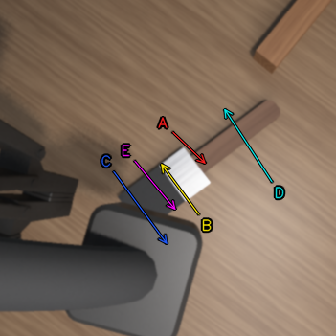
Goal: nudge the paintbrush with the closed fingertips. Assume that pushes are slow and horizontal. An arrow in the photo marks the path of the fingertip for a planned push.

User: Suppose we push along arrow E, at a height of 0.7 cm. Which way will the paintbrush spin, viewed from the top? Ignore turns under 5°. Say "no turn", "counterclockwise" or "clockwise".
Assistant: counterclockwise
